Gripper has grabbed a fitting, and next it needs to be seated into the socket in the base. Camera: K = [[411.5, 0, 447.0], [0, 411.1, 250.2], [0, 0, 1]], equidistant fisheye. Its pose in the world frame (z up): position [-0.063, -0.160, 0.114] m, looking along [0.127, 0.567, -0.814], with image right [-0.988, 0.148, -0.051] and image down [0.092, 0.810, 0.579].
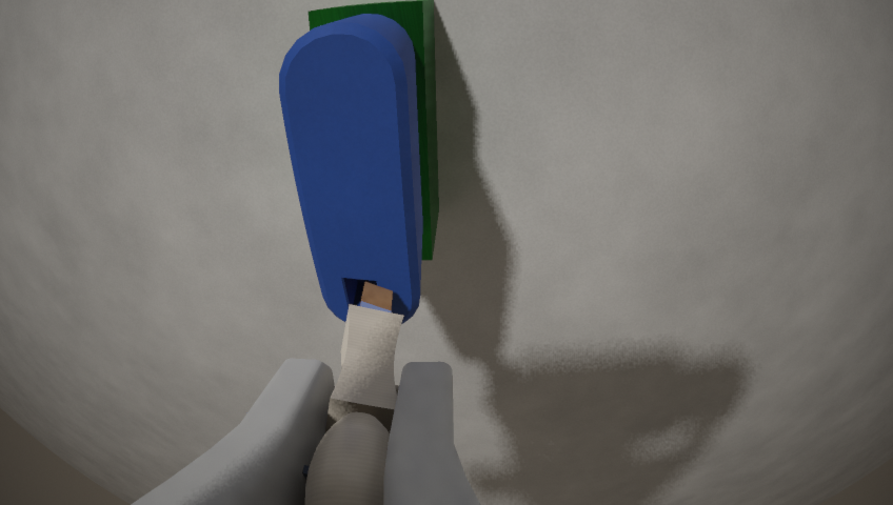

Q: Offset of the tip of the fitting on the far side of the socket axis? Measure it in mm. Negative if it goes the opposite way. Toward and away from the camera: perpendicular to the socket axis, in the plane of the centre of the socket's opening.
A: -0.7

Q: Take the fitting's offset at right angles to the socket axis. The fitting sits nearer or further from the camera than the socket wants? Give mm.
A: Nearer, 0.7 mm.

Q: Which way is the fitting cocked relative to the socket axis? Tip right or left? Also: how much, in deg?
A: 0 degrees

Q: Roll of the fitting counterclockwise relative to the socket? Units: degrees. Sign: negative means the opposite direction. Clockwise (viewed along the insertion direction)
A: -17

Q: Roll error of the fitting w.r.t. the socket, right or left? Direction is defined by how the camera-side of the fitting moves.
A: Right

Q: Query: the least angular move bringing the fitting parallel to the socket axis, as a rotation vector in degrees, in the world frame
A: [-5, 2, 0]

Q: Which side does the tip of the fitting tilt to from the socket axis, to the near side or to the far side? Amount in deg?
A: 6 degrees to the far side

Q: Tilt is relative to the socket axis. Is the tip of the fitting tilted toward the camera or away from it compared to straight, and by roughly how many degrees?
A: Away from the camera, 6°

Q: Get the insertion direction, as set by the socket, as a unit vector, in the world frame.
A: [0.08, -0.01, -1.00]

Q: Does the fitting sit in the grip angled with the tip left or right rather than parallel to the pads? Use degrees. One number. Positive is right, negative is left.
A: -3
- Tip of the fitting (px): (375, 300)
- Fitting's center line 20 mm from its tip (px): (365, 379)
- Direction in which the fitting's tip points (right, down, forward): [-0.06, -0.50, 0.86]
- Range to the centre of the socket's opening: 8.0 cm
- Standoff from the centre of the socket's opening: 1.2 mm
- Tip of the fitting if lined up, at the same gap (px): (361, 301)
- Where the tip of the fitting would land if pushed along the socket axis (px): (376, 296)
